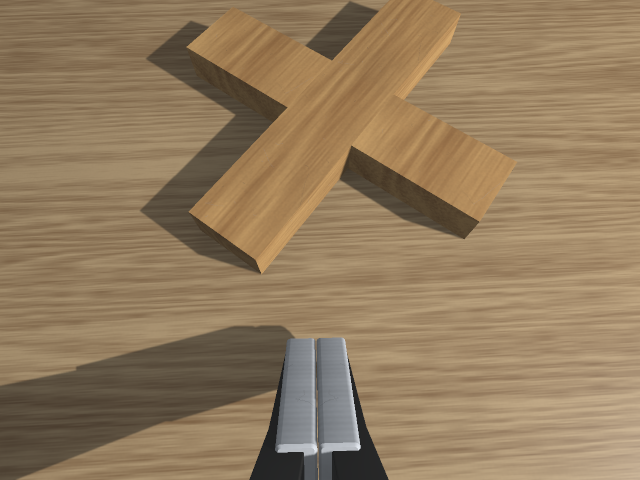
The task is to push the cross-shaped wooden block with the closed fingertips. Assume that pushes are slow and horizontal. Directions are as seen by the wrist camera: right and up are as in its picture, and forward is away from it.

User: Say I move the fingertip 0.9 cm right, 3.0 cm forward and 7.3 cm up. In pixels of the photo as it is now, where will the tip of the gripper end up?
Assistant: (344, 119)

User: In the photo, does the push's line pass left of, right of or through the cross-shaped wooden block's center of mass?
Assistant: Through it

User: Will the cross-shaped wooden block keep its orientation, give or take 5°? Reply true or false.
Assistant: true
